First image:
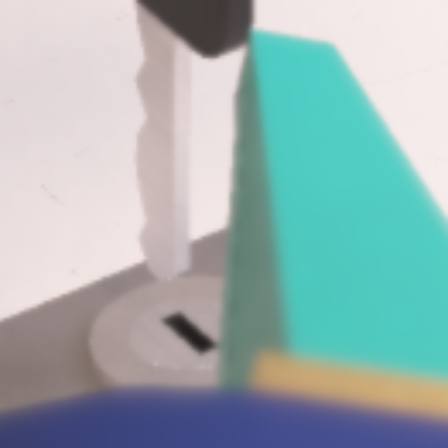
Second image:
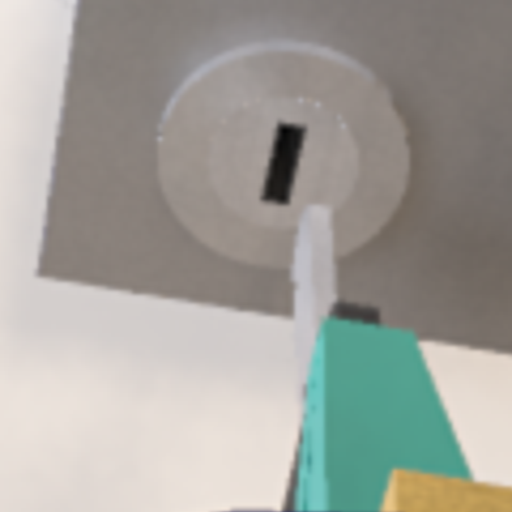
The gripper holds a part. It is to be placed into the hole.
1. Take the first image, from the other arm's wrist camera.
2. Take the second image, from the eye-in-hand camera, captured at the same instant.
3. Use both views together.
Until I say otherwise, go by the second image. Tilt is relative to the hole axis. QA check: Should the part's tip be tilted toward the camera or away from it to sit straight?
The tip should be tilted 7° toward the camera.
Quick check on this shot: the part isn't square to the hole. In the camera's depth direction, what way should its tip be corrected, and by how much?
Toward the camera, 7°
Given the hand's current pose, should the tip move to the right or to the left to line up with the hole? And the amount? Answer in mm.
left, 2.4 mm
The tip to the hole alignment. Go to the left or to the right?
left
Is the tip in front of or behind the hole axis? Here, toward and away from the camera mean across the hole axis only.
behind
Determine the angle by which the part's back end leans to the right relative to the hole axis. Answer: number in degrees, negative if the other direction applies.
1
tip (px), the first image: (162, 273)
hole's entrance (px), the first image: (189, 333)
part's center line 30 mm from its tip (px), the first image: (161, 41)
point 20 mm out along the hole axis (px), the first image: (177, 182)
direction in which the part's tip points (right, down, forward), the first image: [-0.01, 0.70, 0.72]
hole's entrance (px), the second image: (283, 164)
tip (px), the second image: (309, 229)
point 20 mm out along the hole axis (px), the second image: (281, 292)
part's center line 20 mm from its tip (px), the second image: (315, 341)
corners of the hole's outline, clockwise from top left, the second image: (277, 121), (307, 126), (288, 205), (260, 200)
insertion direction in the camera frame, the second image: [0.00, -0.68, 0.73]
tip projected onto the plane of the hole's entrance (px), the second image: (309, 173)
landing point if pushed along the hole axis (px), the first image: (168, 339)
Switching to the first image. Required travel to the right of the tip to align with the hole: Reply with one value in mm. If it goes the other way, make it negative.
2.5
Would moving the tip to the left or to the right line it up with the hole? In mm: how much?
right, 2.5 mm
